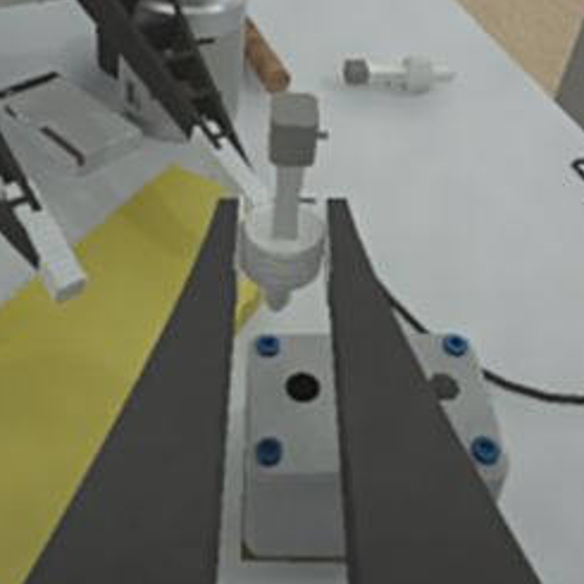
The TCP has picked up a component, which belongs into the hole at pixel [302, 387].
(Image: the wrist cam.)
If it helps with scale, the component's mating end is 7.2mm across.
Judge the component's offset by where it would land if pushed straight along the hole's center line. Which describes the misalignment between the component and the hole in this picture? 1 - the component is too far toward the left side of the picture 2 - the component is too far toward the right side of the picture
1
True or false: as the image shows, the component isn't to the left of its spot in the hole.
False
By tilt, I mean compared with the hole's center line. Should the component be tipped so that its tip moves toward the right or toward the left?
Its tip should move toward the right.
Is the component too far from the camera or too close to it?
Too far from the camera, by 14.9 mm.
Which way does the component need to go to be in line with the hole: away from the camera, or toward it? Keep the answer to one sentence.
It needs to go toward the camera.
